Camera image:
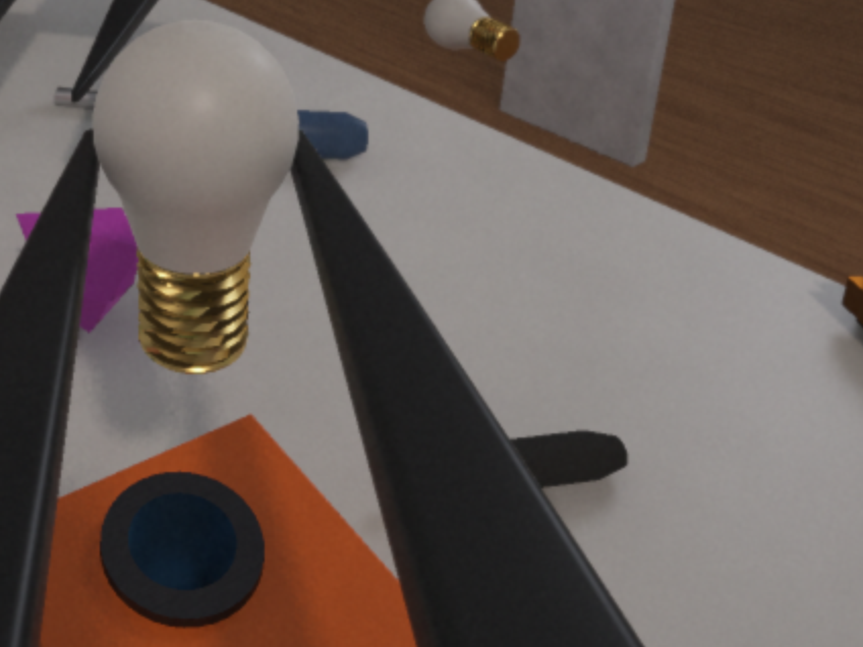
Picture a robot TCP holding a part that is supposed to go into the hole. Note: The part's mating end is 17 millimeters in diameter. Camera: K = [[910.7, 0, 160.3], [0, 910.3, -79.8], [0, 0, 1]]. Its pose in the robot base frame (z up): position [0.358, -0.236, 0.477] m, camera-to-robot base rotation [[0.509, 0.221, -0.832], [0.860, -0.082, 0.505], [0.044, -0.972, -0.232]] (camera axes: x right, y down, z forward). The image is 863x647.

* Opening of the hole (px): [182, 538]
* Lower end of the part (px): [193, 337]
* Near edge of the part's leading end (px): [190, 374]
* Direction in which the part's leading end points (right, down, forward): [0.00, 0.97, 0.24]
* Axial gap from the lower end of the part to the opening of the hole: 39.2 mm
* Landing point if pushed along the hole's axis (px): [180, 548]
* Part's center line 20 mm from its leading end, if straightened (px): [200, 218]
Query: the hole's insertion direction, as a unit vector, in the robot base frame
[0.00, 0.00, -1.00]
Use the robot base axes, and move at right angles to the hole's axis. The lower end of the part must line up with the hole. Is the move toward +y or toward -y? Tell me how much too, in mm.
1.2 mm +y
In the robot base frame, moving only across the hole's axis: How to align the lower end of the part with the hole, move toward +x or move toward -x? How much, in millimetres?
1.3 mm -x
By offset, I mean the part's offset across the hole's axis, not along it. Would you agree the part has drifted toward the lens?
Yes
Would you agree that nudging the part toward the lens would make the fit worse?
Yes
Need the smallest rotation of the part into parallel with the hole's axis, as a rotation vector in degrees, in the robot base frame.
[-3, 1, 0]
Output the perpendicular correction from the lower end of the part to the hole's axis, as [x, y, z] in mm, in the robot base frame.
[-1.3, 1.2, 0.0]
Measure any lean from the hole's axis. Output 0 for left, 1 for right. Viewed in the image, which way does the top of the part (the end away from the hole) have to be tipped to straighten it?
1
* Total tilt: 3°
